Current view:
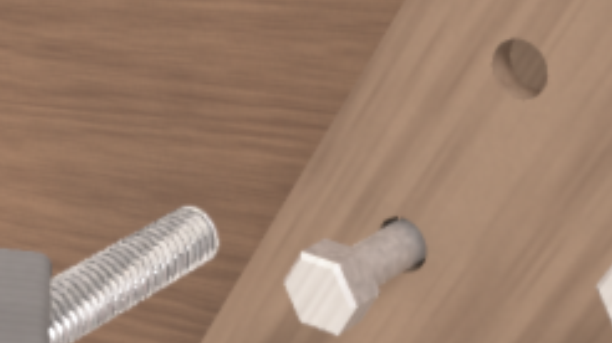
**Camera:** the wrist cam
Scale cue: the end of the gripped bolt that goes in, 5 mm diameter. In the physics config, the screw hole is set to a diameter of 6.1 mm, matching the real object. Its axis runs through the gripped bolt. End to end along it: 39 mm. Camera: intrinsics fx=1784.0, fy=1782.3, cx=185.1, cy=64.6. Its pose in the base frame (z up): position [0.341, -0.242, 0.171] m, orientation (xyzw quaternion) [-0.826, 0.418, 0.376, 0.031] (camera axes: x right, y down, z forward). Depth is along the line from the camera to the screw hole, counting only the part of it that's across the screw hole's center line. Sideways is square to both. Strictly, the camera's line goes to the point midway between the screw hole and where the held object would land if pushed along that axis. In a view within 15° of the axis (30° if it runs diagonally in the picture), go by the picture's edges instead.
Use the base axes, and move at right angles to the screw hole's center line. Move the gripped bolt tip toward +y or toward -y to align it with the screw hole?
-y

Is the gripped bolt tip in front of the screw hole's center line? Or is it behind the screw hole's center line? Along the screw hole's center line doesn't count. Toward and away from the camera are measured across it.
behind

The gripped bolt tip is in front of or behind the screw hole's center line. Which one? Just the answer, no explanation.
behind
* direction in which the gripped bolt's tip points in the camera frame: [0.64, -0.30, 0.71]

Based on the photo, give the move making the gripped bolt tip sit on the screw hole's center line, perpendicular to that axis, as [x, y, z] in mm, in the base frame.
[5.5, -2.7, 0.0]

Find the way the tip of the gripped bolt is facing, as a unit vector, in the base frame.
[0.03, 0.03, -1.00]
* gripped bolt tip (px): [196, 232]
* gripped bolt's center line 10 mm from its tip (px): [114, 280]

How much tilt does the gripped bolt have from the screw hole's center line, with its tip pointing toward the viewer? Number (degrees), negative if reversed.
1.0

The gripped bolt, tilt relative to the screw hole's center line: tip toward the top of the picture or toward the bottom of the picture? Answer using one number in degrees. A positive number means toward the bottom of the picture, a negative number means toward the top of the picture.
-2.1
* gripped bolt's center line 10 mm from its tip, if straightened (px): [113, 275]
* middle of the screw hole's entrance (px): [519, 69]
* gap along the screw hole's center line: 42 mm
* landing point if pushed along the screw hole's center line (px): [472, 91]
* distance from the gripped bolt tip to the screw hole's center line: 6 mm
